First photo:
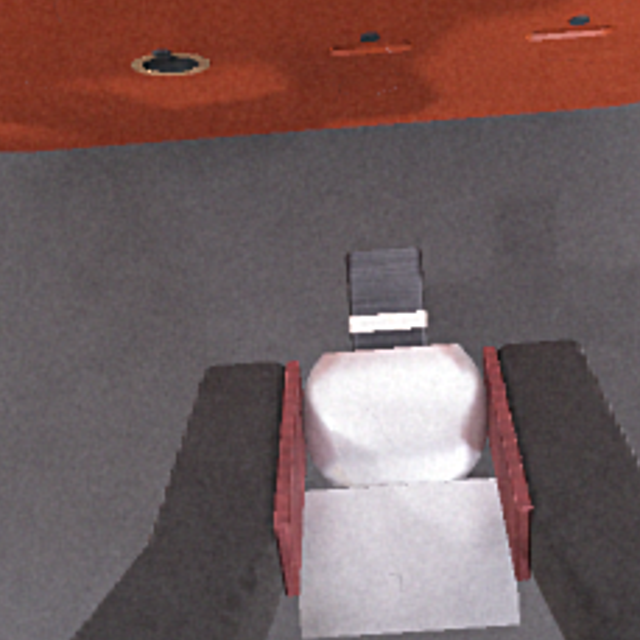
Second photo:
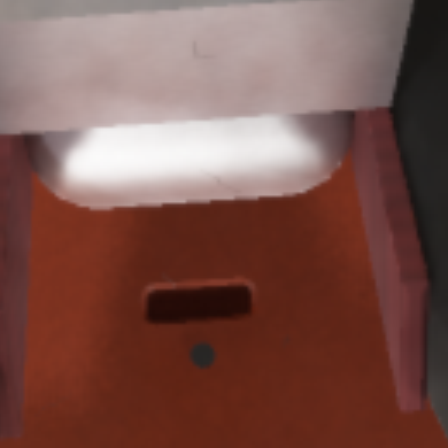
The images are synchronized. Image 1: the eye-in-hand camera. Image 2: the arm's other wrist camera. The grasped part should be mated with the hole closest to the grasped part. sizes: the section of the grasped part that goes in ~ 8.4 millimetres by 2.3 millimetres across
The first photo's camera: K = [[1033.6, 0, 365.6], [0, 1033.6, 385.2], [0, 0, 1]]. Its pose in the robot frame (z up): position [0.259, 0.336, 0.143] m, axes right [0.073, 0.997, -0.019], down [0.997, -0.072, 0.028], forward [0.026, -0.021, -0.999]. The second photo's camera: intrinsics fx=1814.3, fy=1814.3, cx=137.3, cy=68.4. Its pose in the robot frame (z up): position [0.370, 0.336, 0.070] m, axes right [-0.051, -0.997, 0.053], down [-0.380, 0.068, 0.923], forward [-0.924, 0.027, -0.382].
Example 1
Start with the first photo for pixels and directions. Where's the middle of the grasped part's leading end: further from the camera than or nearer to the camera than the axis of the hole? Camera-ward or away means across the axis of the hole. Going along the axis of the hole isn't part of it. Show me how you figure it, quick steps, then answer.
The first photo: tip at [383, 250], hole at [370, 48]
The second photo: tip at [192, 179], hole at [199, 301]
Let g be the gap along the axis, d the offset away from the first photo's camera, and s the offset to the right in the first photo
s ≈ -0.2 mm
In the first photo it looks 21.3 mm out along the axis: 0.96 g + 0.28 d = 21.3
In the second photo it looks 8.6 mm out along the axis: 0.26 g + 0.97 d = 8.6
Solving: g = 21.3 mm, d = 3.2 mm
So: further
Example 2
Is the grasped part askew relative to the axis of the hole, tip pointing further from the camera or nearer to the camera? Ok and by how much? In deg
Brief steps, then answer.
Tip at [383, 250]
30 mm back along its center line: [402, 520]
If it were straight, that would be at [402, 520]
The difference has a component of 0.0 px further from the camera
At about 1.42 px/mm, that's 0.0 / 1.42 = 0.0 mm
Its back end leans asin(0.0 / 30) = 0° that way
So: 0°
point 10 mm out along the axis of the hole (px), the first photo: [377, 142]
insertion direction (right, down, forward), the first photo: [-0.07, -1.00, -0.03]
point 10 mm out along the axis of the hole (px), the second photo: [196, 267]
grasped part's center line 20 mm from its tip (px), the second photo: [185, 74]
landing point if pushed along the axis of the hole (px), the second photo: [198, 263]
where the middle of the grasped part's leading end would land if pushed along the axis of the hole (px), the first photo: [369, 57]
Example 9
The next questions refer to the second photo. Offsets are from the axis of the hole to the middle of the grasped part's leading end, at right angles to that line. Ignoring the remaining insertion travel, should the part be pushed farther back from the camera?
No.
